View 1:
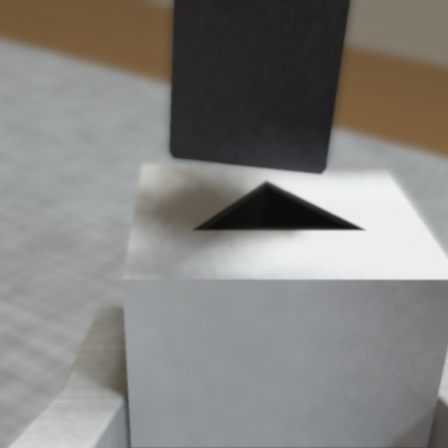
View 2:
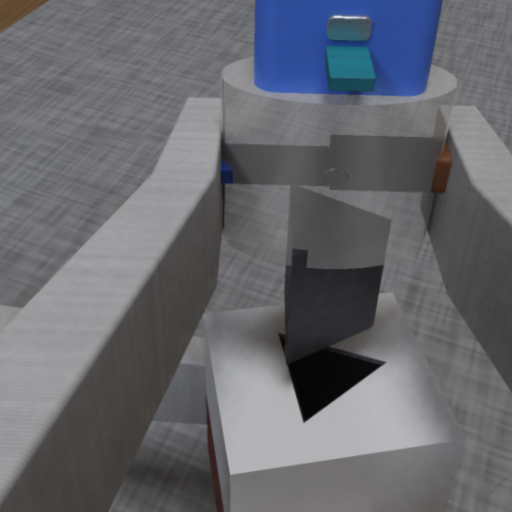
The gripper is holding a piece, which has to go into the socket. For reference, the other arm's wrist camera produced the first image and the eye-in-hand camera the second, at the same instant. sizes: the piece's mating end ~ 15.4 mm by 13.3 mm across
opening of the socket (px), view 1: [274, 212]
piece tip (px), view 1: [251, 154]
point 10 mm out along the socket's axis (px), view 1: [280, 117]
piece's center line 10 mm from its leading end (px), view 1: [261, 49]
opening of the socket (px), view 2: [322, 370]
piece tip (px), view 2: [314, 326]
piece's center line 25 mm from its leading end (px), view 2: [327, 194]
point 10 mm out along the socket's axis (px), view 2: [327, 323]
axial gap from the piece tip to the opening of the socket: 6.6 mm
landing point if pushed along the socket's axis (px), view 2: [311, 357]
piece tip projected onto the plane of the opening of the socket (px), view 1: [248, 215]
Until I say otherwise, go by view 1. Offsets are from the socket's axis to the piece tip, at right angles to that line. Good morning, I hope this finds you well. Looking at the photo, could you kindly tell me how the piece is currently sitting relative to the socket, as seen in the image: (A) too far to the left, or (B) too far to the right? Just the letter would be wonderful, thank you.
A
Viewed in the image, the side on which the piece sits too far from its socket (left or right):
Left
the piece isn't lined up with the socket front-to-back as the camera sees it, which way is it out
forward, toward the camera
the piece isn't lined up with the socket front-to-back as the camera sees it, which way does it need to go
back, away from the camera
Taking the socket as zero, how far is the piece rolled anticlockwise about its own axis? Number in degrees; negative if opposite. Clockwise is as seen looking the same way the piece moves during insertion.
-11.4
